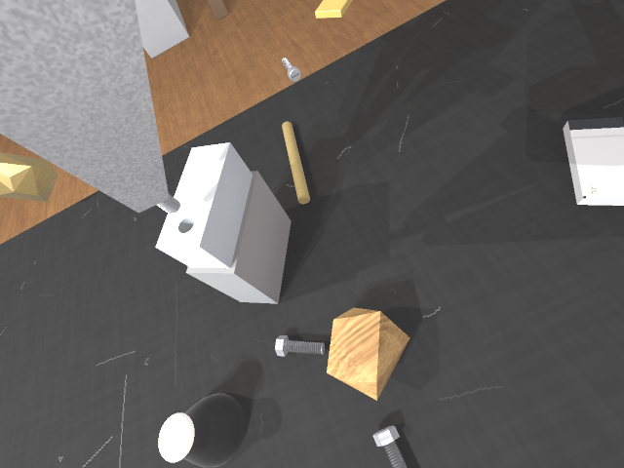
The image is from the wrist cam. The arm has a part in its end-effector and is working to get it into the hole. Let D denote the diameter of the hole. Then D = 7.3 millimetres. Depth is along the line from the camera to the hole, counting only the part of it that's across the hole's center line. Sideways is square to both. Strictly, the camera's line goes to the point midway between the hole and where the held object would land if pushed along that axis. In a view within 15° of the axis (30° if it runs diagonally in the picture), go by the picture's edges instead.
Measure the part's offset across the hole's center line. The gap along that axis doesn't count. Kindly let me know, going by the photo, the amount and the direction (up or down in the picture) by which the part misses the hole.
Up, 2 mm
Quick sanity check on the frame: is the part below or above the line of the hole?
Above
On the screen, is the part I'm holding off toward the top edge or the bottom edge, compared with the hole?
top
